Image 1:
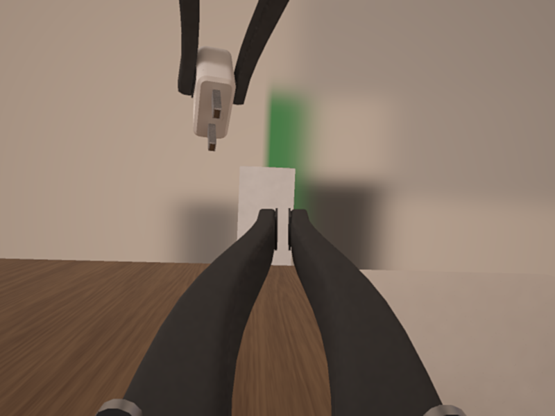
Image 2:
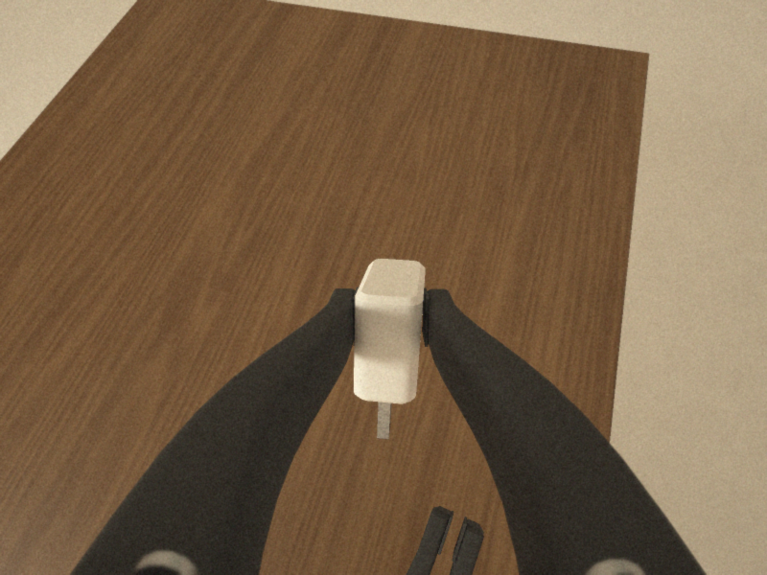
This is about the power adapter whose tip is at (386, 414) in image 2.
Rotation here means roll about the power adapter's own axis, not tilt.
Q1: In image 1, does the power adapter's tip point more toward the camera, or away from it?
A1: toward

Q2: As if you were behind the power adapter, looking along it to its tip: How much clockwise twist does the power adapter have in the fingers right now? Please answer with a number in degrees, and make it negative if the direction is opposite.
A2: 5
